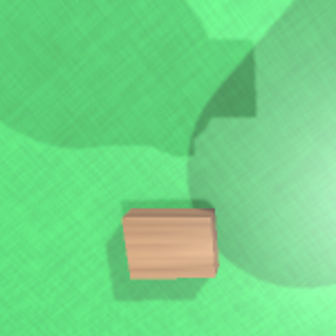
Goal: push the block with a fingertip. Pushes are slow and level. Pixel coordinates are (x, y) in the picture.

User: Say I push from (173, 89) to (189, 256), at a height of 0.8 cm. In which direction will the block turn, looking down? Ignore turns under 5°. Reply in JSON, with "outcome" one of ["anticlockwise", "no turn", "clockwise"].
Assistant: {"outcome": "clockwise"}

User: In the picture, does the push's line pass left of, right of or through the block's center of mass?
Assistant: Right of it

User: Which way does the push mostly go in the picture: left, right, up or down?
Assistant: down
